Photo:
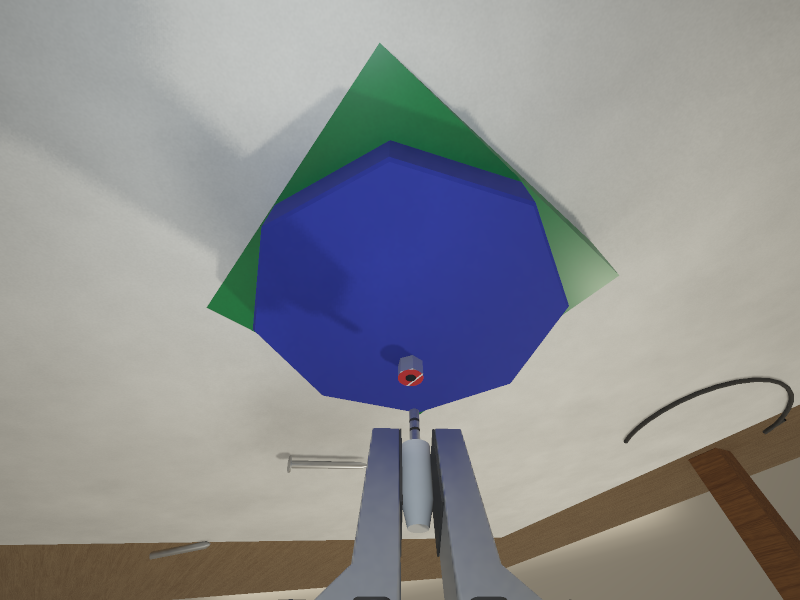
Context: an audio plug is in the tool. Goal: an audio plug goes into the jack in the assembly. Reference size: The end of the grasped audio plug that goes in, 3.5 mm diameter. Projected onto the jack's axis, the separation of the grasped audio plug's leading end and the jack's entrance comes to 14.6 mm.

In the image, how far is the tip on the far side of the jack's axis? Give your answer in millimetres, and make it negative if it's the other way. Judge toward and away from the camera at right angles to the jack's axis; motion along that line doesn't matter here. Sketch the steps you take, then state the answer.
Tip at (413, 410), jack at (410, 377)
Gap along the axis ≈ 14.6 mm
Pushed straight in, it lands at (412, 378)
Its miss has a component of 0.2 px farther from the camera
Scale that way ≈ 1.7 px/mm
Offset = 0.2 / 1.7 = 0.1 mm
=> 0.1

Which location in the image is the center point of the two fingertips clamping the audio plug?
(415, 453)

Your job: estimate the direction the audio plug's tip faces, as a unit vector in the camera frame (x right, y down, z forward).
[0.00, -0.62, 0.78]

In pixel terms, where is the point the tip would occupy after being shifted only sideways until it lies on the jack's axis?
(411, 410)

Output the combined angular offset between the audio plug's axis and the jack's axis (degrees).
0

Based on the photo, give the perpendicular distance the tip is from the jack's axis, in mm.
0.8
